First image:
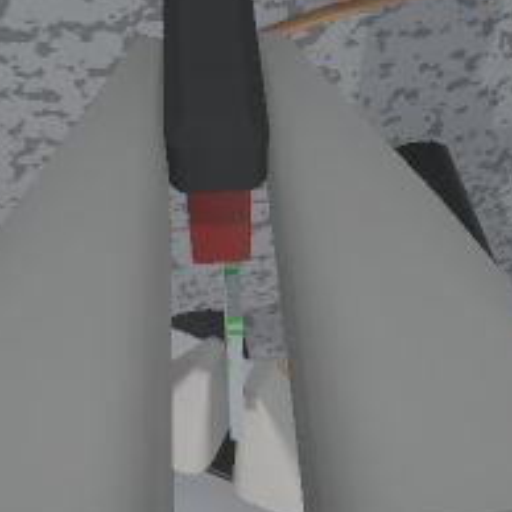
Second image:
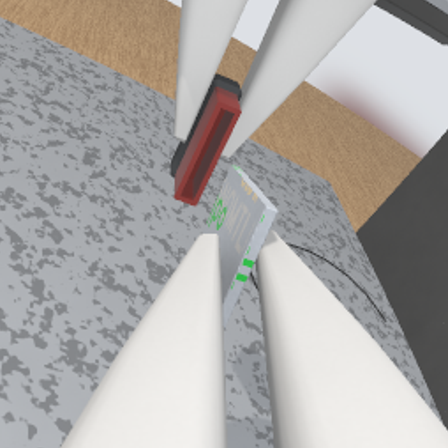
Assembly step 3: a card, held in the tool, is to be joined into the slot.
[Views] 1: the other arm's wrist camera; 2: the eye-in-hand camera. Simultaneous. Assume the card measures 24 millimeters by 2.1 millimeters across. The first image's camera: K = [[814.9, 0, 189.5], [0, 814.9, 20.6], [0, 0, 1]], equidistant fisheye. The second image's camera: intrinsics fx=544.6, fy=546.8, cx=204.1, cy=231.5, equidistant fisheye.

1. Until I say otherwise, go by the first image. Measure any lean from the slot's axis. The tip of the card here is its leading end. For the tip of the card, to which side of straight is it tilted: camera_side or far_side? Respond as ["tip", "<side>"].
["tip", "far_side"]
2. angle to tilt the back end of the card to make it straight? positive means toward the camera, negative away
-13°
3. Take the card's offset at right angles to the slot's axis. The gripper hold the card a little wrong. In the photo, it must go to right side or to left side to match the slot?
Left side
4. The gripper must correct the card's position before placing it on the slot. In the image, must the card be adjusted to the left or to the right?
To the left
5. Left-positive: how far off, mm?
-1.7 mm
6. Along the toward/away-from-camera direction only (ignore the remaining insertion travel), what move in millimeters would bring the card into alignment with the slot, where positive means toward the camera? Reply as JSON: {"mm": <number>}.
{"mm": 2.5}
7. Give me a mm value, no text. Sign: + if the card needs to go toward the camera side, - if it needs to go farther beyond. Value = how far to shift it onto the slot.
2.5
